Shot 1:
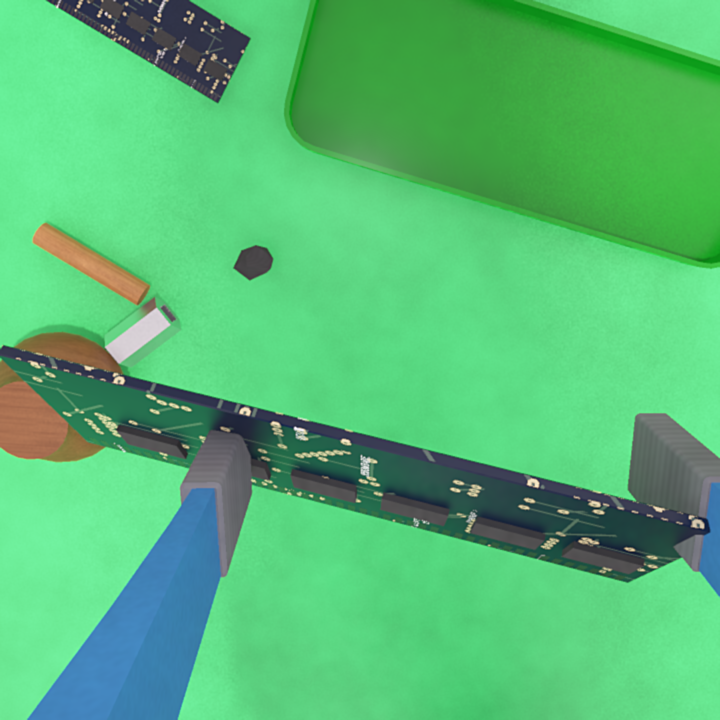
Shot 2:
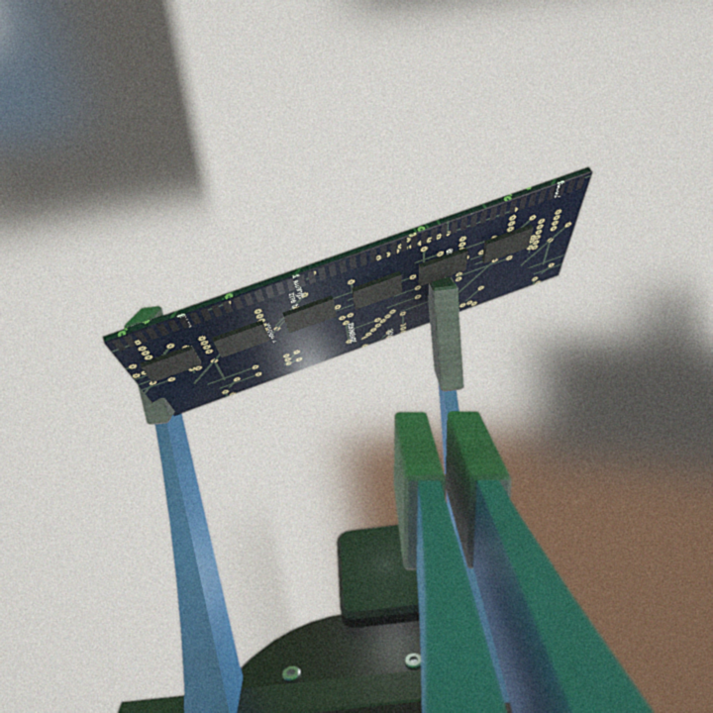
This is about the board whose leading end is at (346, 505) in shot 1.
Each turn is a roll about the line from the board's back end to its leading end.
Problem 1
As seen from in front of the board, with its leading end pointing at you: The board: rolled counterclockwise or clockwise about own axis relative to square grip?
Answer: counterclockwise
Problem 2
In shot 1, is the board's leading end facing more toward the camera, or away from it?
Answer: away
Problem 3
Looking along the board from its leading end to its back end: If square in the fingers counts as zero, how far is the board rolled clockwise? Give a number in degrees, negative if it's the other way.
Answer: -15
